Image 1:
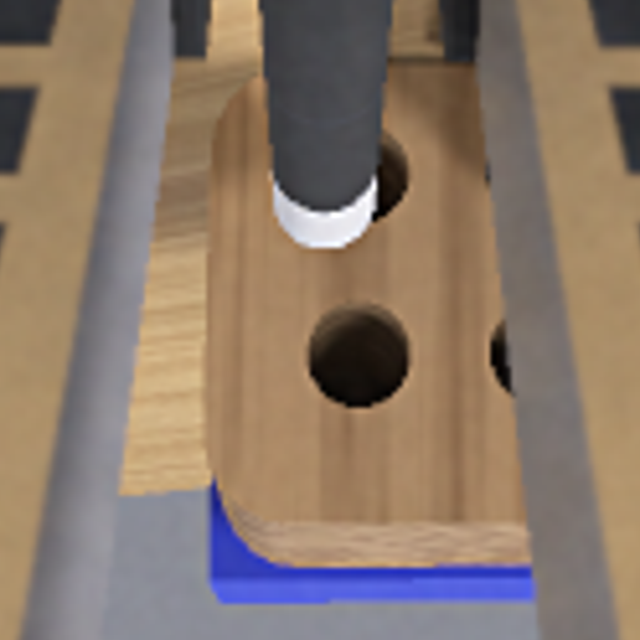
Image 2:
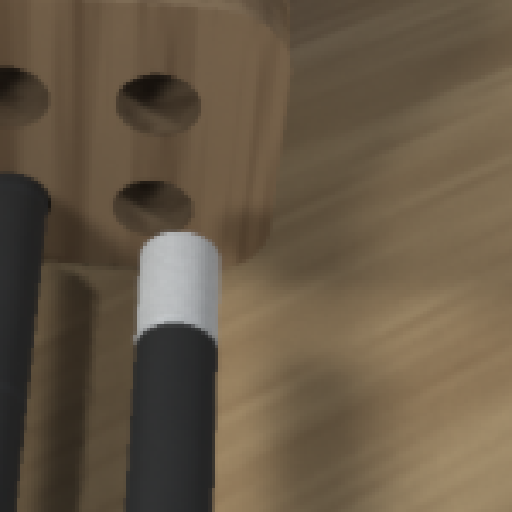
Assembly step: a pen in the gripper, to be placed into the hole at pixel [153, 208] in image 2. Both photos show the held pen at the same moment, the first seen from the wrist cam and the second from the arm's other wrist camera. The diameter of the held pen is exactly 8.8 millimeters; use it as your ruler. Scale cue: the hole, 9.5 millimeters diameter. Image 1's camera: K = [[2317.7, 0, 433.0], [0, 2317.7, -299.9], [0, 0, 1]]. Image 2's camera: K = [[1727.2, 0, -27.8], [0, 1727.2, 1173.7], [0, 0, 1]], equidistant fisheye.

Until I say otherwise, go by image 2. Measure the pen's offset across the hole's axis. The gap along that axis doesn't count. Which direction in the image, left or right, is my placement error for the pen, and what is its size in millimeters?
Right, 3.4 mm

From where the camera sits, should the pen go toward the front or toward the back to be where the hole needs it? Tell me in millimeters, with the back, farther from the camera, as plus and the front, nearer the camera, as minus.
+5.5 mm

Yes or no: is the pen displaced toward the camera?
Yes
